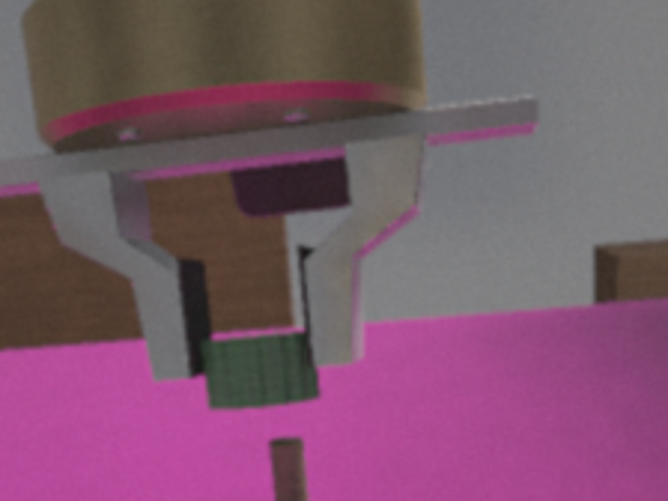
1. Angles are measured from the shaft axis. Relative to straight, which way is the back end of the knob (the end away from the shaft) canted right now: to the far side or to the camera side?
Far side
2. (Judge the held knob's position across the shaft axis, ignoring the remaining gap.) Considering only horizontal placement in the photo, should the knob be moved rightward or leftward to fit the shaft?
It should be moved rightward.
